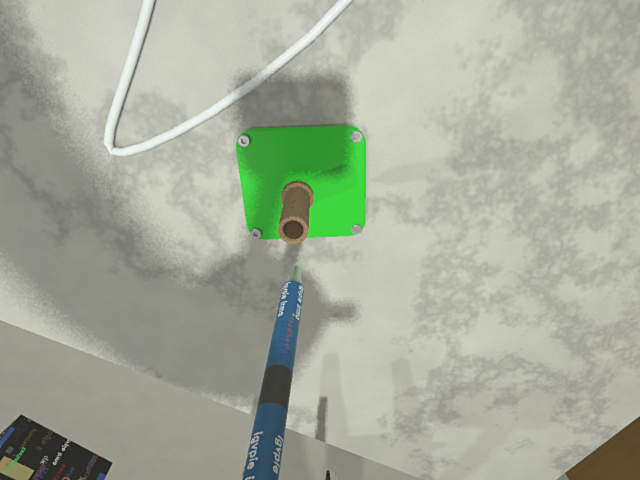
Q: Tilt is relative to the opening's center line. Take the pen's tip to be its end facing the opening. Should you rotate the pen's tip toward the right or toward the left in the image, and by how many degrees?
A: Toward the left, 3°
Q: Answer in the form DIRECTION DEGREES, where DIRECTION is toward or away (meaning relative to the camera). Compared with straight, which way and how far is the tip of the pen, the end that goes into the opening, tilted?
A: toward 6
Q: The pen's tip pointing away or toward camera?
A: toward
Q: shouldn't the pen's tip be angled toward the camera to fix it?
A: no
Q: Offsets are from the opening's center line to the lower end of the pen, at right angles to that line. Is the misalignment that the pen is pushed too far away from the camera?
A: Yes
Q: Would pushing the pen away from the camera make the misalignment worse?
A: Yes
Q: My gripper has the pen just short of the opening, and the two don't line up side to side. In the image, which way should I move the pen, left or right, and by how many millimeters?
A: Left, 3.6 mm
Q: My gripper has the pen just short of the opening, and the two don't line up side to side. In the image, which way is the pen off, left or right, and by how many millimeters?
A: Right, 3.6 mm
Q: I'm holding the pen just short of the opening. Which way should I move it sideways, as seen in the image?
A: Left.
